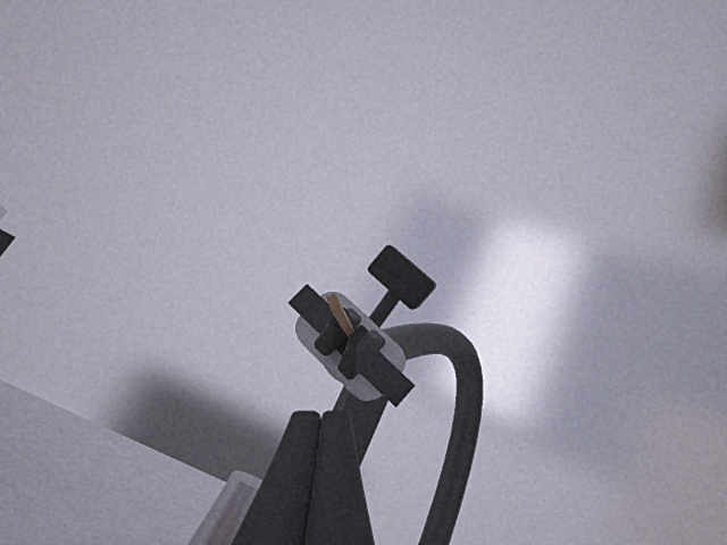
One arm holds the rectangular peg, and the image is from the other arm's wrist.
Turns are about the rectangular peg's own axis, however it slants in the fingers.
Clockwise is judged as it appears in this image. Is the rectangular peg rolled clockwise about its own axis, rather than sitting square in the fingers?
yes
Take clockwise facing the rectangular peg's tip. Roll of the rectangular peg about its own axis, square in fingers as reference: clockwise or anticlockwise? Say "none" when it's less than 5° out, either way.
clockwise
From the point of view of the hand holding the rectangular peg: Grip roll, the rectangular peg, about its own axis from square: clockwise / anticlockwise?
anticlockwise
